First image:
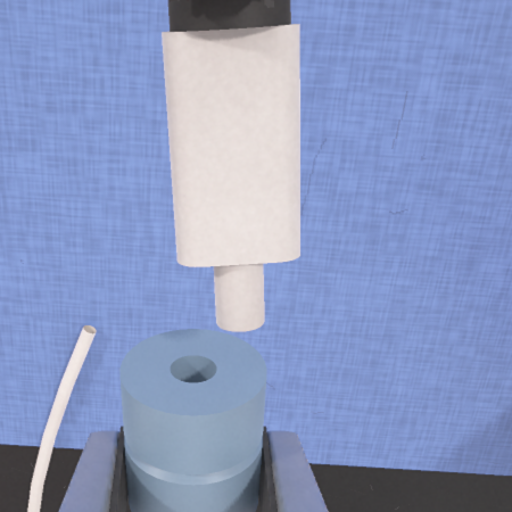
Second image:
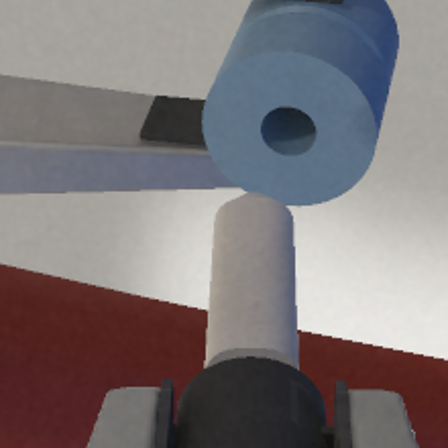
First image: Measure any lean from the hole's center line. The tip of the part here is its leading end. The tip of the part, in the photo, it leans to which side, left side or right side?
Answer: right
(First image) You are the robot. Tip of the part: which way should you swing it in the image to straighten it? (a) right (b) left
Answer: b
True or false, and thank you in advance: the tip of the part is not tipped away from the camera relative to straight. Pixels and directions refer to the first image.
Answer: True
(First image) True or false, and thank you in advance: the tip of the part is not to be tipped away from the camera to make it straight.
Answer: False
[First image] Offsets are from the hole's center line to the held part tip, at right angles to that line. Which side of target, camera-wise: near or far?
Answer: Near.
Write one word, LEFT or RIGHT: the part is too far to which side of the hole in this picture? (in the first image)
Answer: RIGHT
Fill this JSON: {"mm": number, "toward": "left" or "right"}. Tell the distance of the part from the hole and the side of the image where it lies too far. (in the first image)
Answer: {"mm": 5.7, "toward": "right"}
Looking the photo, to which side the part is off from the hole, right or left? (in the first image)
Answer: Right
